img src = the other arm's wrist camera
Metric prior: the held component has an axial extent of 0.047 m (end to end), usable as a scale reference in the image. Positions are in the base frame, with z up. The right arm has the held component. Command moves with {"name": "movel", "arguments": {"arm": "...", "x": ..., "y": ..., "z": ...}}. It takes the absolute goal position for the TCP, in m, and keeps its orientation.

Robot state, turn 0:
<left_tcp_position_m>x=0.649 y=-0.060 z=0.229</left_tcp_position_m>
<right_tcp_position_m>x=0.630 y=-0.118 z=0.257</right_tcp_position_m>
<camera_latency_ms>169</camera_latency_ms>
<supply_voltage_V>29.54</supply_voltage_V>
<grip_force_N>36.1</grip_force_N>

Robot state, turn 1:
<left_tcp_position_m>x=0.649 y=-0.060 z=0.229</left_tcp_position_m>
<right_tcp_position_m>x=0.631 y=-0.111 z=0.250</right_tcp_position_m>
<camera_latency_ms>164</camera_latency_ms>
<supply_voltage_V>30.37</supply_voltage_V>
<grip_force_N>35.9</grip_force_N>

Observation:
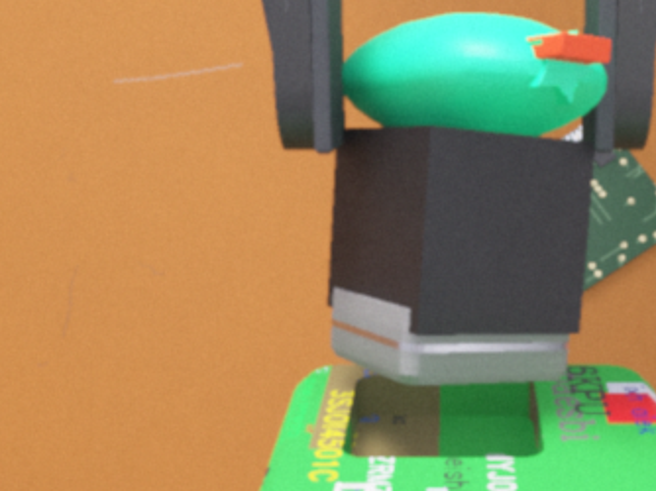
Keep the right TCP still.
{"name": "movel", "arguments": {"arm": "right", "x": 0.631, "y": -0.111, "z": 0.250}}

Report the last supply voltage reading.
30.37 V

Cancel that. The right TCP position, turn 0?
x=0.630 y=-0.118 z=0.257
